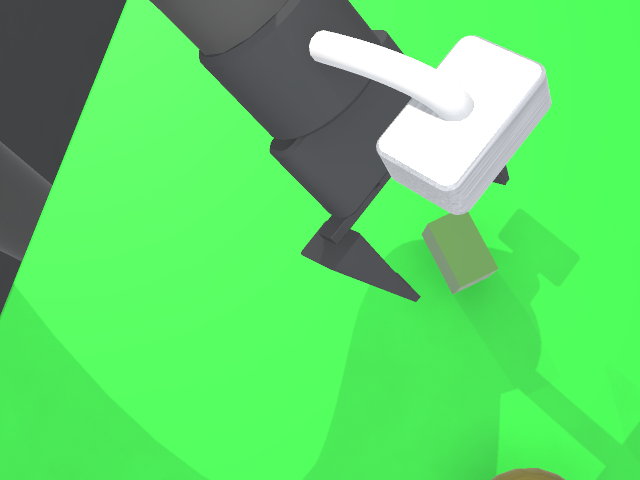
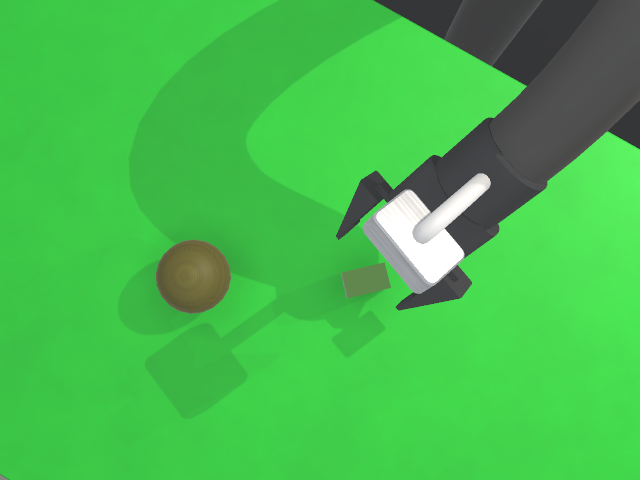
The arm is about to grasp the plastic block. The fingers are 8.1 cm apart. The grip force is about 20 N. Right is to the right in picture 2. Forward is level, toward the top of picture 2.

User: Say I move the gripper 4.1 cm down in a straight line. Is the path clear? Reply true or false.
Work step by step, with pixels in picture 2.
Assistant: Path of the gripper's tip: (369, 270) to (366, 271)
Height above the table: 5.9 cm to 1.8 cm
Nothing is in the way.
Answer: true
